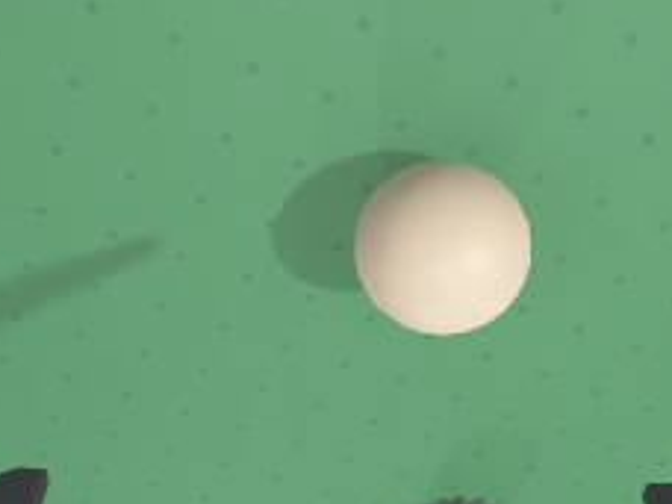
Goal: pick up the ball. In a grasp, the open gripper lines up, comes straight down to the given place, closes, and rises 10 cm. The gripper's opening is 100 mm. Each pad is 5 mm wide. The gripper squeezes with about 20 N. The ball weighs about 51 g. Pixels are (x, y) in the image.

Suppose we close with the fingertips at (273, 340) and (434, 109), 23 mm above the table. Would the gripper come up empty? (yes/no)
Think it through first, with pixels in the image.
Way in: clear.
The fingers overlap it by 14 mm from their tips.
They only catch its edge, so the first finger pushes it aside.
Answer: yes
